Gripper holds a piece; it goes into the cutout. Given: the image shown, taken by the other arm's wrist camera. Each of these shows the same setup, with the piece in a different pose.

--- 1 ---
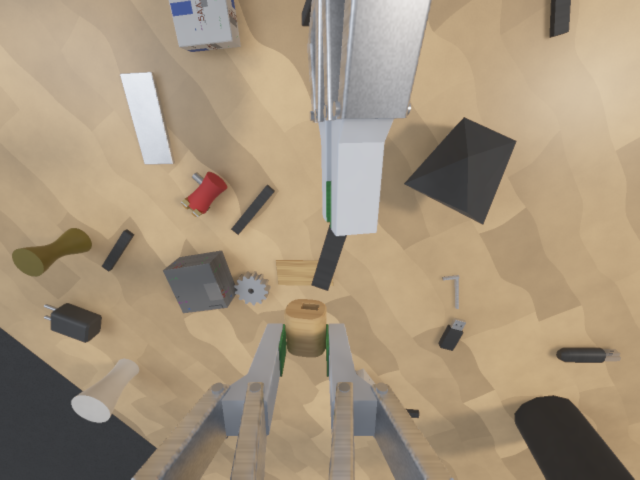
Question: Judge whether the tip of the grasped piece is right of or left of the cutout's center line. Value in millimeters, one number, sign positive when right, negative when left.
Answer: 5.8

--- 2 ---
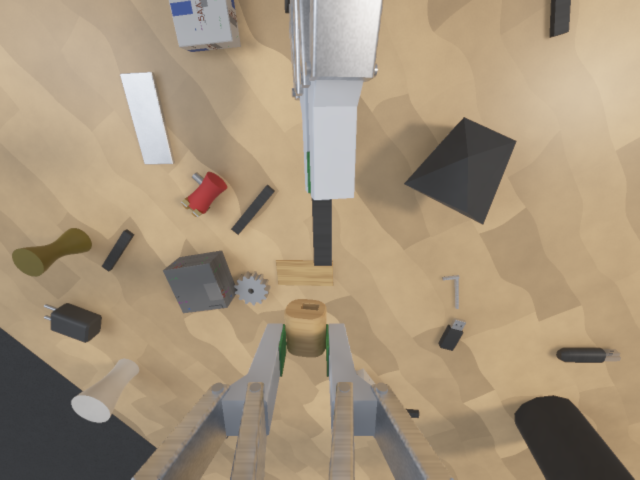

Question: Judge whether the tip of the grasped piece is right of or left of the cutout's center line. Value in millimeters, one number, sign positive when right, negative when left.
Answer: 7.7

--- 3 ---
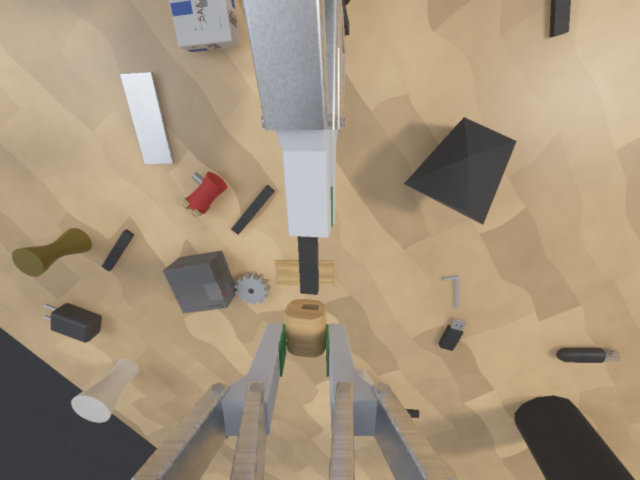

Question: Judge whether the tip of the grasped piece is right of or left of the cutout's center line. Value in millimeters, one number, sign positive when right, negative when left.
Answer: 0.0

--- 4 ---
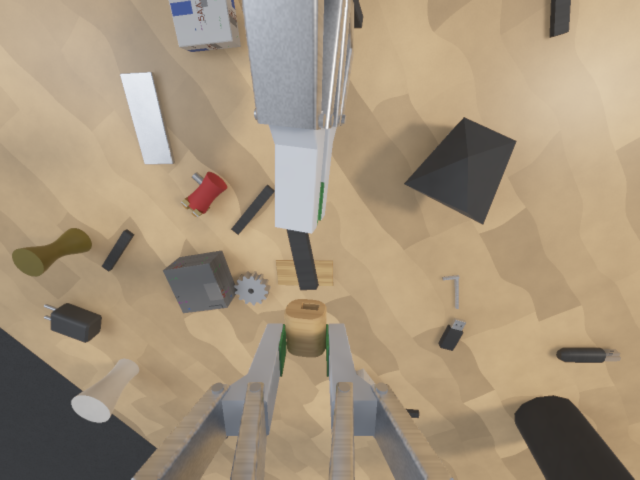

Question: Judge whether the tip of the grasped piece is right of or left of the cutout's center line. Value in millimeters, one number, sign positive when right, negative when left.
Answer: 0.0

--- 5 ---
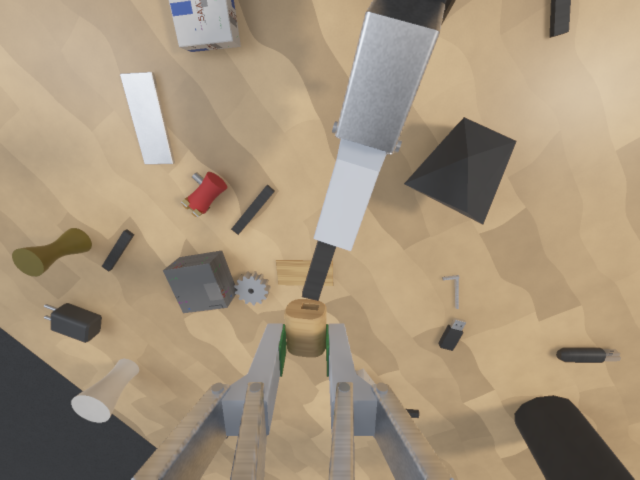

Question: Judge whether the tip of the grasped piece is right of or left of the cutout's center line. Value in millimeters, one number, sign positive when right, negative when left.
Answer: 0.0

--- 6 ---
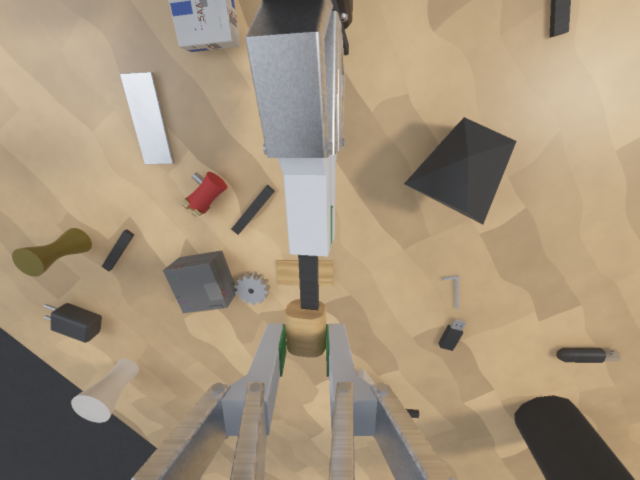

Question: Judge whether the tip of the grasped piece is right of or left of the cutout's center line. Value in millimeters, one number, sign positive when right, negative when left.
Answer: -0.2

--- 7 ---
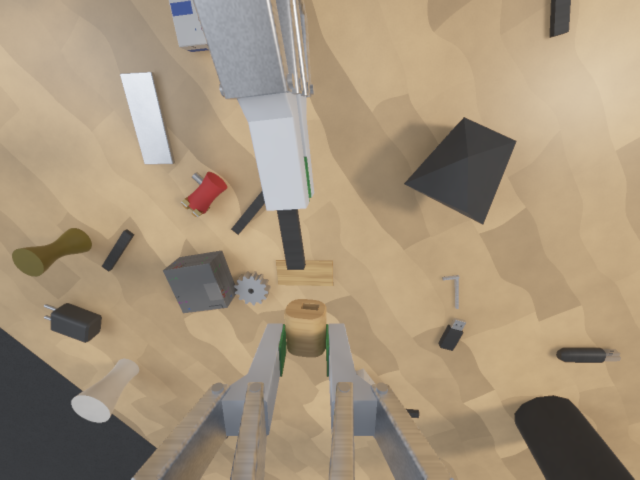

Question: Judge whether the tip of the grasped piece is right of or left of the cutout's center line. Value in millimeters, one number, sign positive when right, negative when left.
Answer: -6.7

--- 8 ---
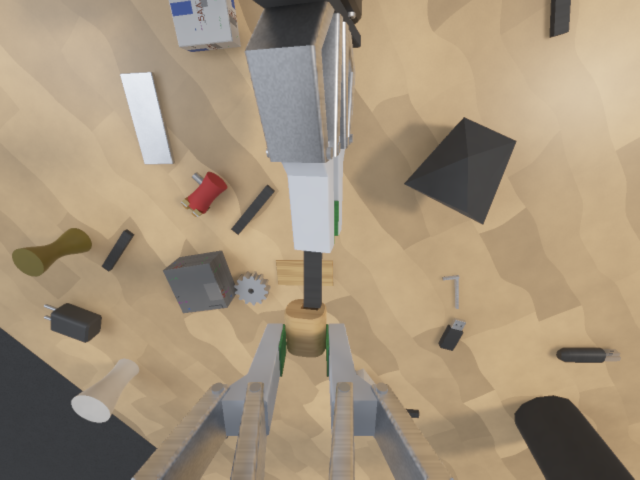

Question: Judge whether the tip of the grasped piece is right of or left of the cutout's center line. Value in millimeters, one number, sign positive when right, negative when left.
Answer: 1.4
